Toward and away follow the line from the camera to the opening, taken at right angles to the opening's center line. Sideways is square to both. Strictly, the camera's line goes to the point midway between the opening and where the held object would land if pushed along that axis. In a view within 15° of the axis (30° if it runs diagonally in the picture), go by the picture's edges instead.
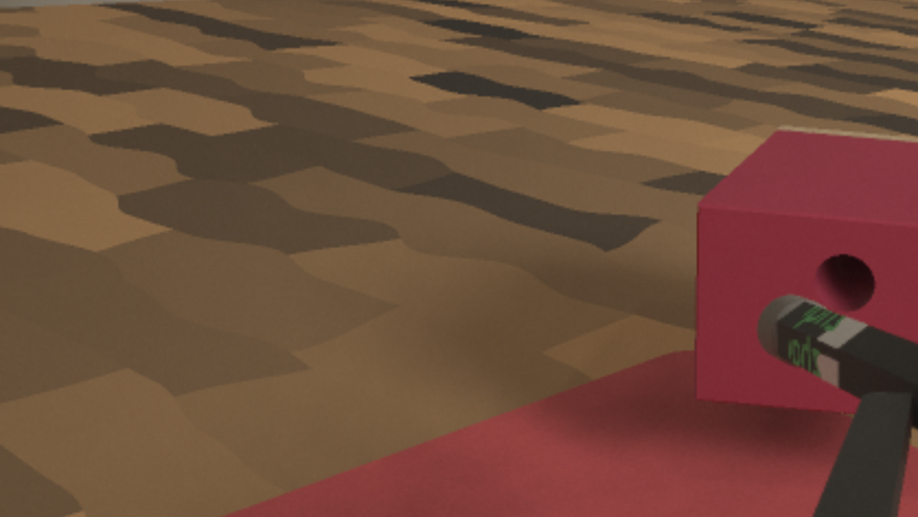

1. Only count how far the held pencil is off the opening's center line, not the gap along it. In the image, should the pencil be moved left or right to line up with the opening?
Right
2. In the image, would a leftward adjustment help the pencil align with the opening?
No
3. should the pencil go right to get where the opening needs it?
yes
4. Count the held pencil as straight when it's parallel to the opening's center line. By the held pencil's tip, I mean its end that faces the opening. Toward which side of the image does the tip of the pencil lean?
Left
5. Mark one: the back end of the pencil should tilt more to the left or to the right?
left
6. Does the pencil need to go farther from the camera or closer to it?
Farther from the camera, by 2 mm.
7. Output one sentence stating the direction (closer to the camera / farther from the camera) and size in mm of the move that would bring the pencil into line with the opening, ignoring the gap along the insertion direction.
Move it 2 mm farther from the camera.
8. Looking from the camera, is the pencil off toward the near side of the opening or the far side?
Near side
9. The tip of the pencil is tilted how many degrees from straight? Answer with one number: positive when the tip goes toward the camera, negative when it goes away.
-27.5°
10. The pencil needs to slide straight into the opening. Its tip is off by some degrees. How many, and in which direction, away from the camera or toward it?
27.5 degrees, away from the camera.
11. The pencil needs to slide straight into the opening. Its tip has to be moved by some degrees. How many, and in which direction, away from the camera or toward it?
27.5 degrees, toward the camera.
